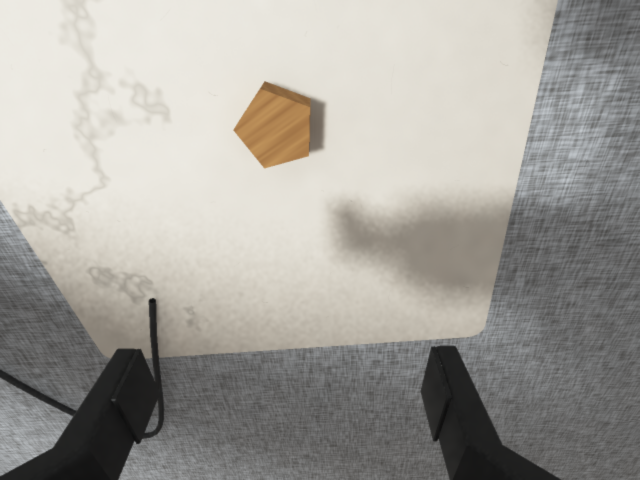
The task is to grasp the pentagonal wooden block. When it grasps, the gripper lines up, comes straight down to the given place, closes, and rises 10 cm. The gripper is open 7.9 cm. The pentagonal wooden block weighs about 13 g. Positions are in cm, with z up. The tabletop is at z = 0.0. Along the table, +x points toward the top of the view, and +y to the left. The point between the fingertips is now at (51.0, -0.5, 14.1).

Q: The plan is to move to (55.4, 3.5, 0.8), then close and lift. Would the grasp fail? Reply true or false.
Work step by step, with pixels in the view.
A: Open fingertips: (148, 99) and (300, 98)
Their height above the table: 0.8 cm
Way in: a finger hits the pentagonal wooden block at (301, 123).
Answer: true
